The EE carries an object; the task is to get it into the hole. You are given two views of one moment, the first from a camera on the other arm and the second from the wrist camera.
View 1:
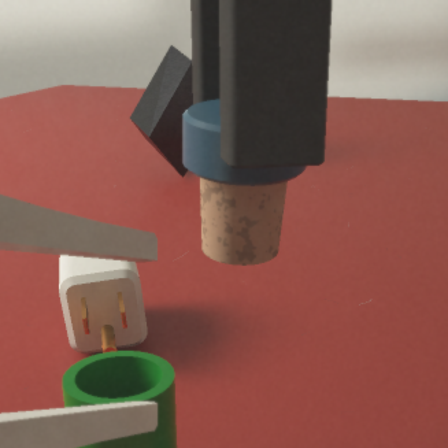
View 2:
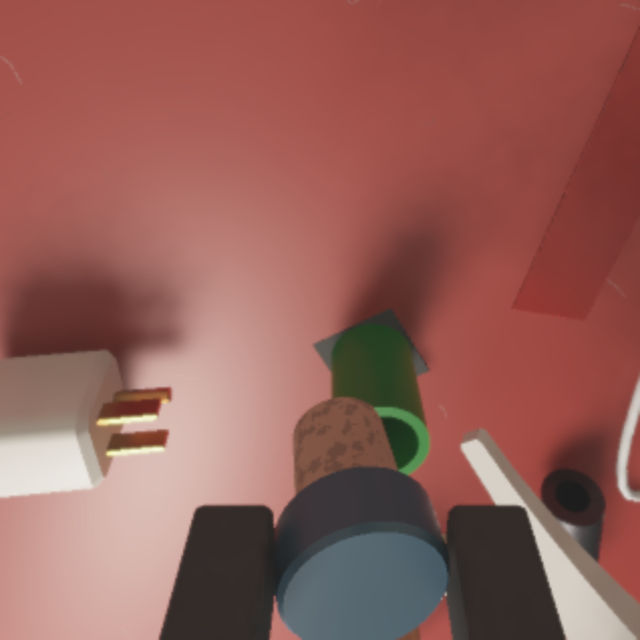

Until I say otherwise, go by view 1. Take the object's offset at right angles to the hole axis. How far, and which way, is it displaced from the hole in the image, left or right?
30.3 mm right

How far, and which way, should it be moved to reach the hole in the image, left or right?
30.3 mm left

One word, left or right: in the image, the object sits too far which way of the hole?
right

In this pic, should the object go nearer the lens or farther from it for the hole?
Nearer

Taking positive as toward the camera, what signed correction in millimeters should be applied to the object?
+15.1 mm

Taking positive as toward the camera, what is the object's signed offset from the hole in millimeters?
-15.1 mm

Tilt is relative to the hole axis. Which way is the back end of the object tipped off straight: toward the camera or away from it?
The back end is tipped toward the camera.

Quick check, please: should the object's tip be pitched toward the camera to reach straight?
Yes
